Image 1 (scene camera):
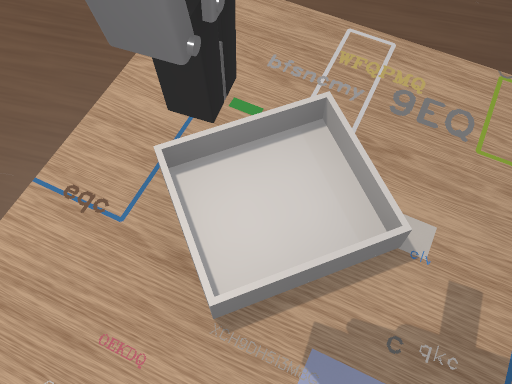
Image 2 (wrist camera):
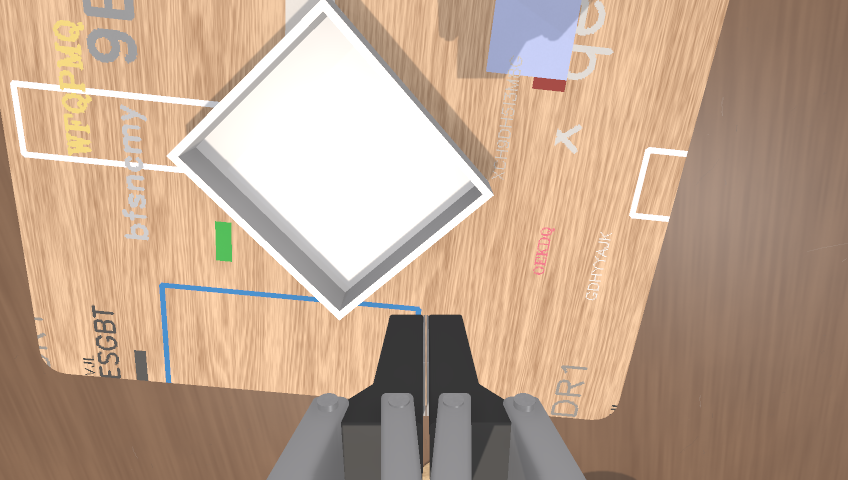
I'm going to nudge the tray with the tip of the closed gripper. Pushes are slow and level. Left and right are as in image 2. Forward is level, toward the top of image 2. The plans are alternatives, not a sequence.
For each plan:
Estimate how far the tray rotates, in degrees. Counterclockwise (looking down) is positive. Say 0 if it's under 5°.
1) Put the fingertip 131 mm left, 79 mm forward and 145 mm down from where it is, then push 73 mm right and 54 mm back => 0
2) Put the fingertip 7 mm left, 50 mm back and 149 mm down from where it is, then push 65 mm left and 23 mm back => -12
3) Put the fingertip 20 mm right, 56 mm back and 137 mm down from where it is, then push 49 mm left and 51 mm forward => 0
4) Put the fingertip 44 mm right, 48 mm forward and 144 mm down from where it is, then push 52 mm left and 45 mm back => -22
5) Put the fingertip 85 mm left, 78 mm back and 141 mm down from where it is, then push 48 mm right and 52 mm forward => 22
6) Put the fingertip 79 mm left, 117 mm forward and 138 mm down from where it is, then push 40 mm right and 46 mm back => -16
